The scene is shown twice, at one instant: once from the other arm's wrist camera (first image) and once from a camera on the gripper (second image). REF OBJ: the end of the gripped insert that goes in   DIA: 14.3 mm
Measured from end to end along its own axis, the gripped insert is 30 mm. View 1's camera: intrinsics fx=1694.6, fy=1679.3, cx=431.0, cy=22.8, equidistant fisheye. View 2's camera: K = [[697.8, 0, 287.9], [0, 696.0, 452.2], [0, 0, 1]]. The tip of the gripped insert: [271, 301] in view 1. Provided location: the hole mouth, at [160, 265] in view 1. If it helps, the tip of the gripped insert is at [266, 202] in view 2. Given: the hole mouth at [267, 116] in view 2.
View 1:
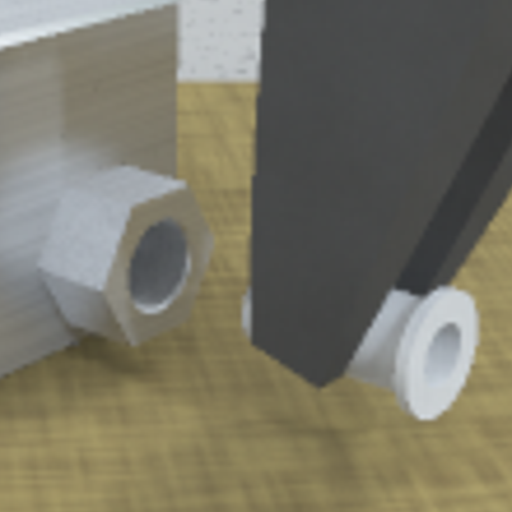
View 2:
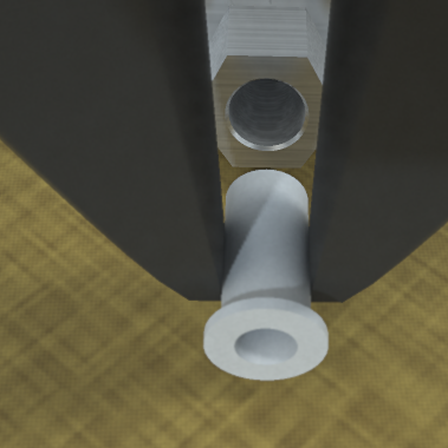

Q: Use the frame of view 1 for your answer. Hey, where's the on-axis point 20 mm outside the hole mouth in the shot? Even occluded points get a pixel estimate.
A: [261, 298]

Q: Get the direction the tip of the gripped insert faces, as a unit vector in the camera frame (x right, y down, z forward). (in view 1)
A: [-0.85, -0.17, 0.50]

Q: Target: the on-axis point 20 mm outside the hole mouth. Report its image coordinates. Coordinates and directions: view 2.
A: [266, 194]

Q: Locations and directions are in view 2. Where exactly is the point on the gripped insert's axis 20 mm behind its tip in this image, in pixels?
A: [266, 293]

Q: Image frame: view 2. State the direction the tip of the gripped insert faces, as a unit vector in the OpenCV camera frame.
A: [-0.01, -0.90, 0.44]

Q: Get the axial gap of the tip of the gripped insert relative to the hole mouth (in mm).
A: 21.8 mm

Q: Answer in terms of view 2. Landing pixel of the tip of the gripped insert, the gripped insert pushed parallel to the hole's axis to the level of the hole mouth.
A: [267, 116]

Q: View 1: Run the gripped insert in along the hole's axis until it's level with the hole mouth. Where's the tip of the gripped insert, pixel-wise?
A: [161, 265]

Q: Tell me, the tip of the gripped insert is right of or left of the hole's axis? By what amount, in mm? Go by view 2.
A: 0.0 mm
